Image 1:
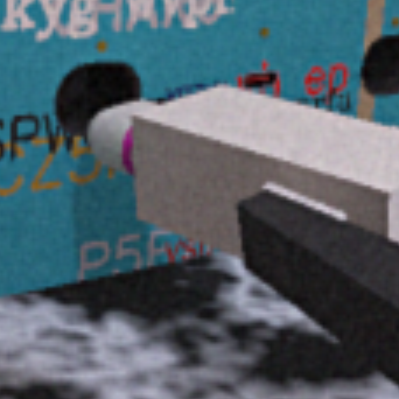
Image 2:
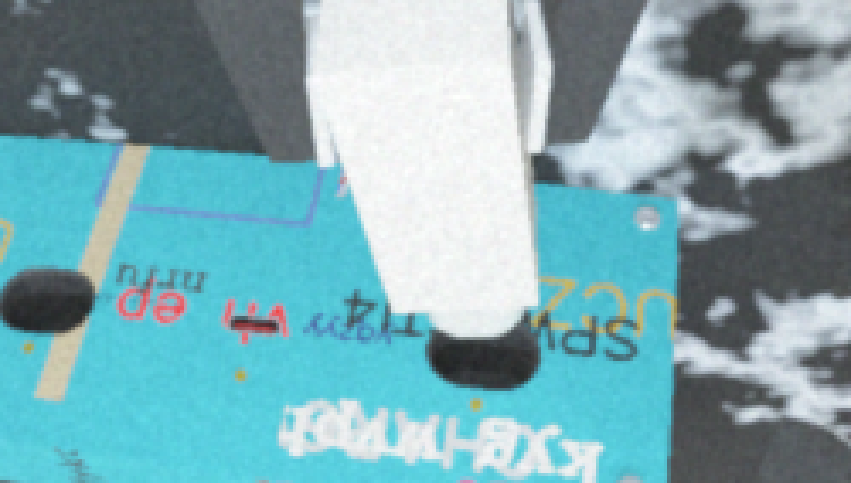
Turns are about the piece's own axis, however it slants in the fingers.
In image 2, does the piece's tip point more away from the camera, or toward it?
away

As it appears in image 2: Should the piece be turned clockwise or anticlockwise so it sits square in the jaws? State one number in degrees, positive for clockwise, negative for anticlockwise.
-6.3
